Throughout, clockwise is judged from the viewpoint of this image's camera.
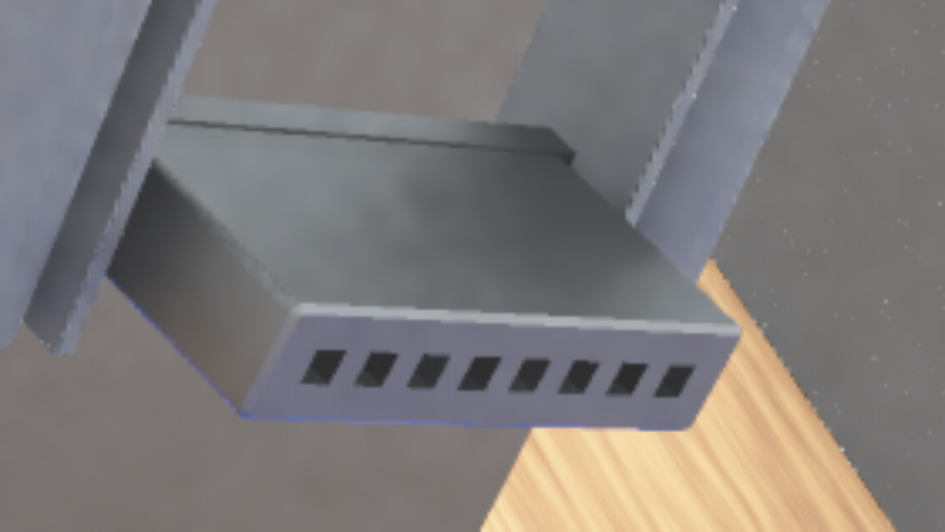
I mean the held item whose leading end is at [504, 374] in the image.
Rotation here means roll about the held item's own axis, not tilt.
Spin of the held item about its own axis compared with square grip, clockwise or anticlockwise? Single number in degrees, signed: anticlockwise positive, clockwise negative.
-5.7
